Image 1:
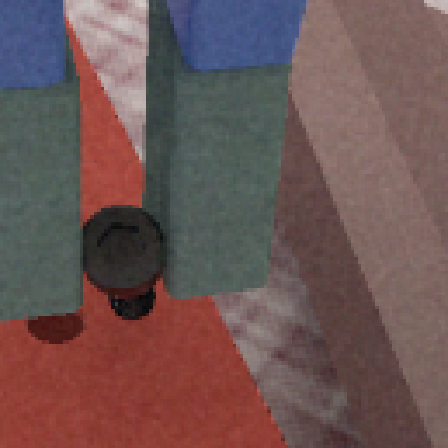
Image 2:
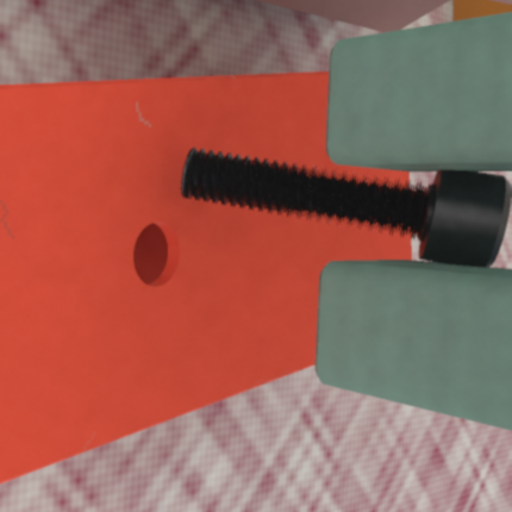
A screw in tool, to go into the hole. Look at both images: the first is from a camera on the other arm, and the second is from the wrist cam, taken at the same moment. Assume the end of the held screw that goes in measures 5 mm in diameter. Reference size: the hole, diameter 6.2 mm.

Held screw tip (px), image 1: [132, 298]
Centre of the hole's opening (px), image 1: [56, 321]
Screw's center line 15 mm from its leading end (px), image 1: [126, 267]
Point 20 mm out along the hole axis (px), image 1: [51, 179]
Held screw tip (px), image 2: [187, 172]
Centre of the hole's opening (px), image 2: [156, 254]
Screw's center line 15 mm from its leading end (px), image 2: [365, 202]
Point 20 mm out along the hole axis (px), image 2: [357, 277]
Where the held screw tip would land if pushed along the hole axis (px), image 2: [165, 172]
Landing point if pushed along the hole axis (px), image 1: [132, 316]
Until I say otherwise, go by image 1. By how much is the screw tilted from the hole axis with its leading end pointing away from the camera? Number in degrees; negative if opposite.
32
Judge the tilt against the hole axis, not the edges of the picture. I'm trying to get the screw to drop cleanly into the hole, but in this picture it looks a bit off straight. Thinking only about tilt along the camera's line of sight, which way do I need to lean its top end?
Away from the camera
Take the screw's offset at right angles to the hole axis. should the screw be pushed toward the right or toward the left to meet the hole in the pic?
toward the left
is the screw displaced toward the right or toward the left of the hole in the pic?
toward the right
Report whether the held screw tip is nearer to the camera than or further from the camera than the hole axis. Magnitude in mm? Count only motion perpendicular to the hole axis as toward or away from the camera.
0.7 mm further
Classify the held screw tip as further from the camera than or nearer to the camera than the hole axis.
Further
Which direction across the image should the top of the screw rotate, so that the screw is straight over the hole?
Right
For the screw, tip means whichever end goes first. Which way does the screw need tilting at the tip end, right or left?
Left
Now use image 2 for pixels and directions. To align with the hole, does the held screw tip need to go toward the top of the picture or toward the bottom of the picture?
Down
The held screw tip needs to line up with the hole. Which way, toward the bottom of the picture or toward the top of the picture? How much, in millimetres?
7.9 mm down
